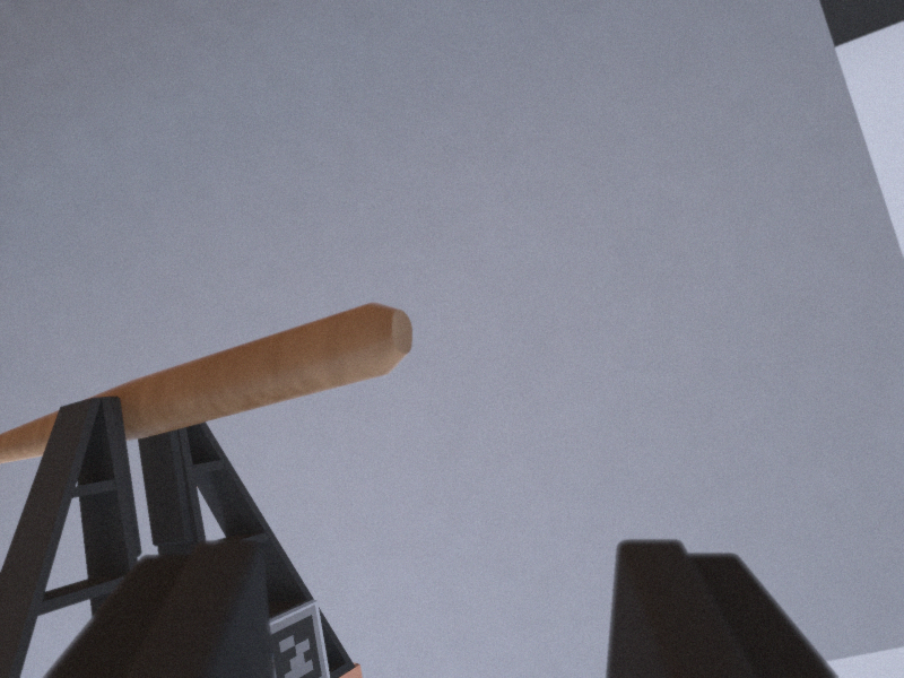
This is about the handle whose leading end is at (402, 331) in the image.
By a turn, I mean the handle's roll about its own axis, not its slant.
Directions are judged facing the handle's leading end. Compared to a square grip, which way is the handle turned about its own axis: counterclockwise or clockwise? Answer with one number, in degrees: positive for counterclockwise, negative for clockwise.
-24
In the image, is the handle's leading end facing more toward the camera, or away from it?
toward
